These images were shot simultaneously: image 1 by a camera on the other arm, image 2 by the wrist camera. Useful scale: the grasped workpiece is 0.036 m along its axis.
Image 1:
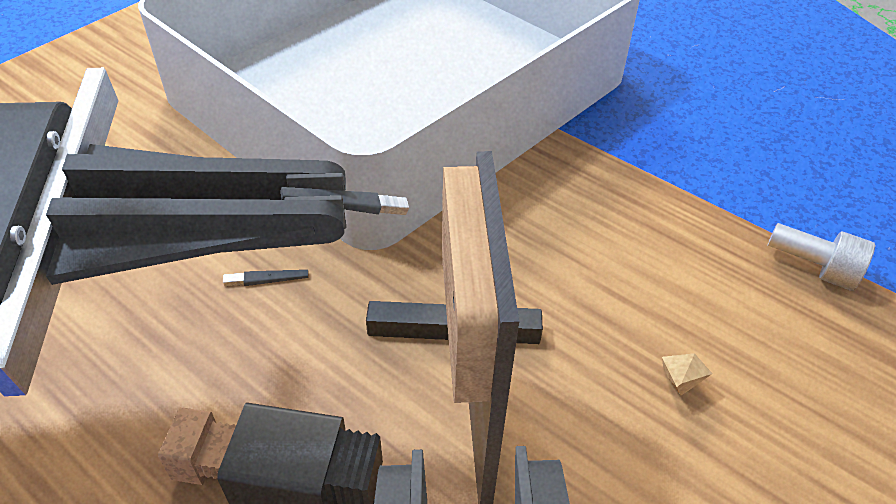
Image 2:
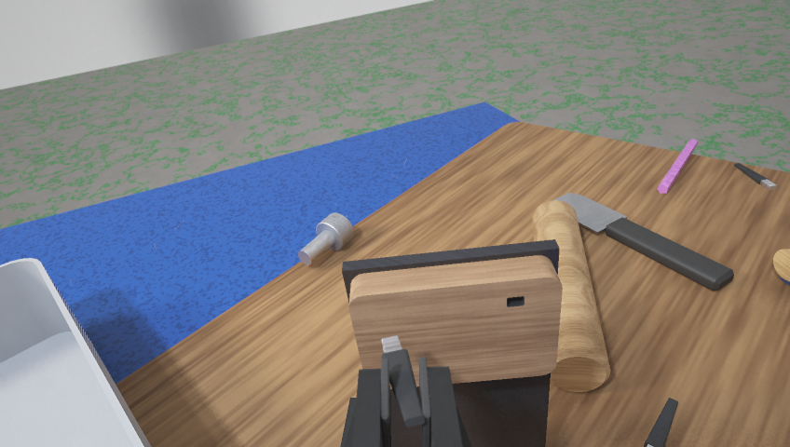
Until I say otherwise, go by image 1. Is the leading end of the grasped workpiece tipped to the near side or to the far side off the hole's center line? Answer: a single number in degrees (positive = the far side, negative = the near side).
+22

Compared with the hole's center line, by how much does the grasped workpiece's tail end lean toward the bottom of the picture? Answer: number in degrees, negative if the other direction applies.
-6

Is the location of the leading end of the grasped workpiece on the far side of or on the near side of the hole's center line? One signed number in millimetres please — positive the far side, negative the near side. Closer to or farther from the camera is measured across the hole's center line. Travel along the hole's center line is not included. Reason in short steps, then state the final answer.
Image 1: leading end at [406, 206], hole at [453, 301]
Image 2: leading end at [390, 342], hole at [515, 301]
Let g be the gap along the axis, d the offset away from image 1's camera, and s the offset downward in image 1
s ≈ -26.6 mm
In image 1 it looks 12.7 mm out along the axis: 1.0 g + 0.06 d = 12.7
In image 2 it looks -34.4 mm across the axis (right is positive): -0.83 d + 0.56 s = -34.4
Solving: g = 11.3 mm, d = 23.5 mm
Answer: +23.5
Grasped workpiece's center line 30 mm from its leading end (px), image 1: [304, 195]
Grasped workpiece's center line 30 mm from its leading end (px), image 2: [409, 404]
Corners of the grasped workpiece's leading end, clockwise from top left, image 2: [381, 338], [397, 334], [399, 345], [383, 349]
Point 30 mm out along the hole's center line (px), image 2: [543, 389]
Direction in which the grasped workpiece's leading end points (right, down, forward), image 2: [-0.13, -0.21, 0.97]
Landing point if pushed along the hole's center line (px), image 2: [390, 312]
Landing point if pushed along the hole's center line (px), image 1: [445, 205]

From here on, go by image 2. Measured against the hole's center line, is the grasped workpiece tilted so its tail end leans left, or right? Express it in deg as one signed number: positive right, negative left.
+11
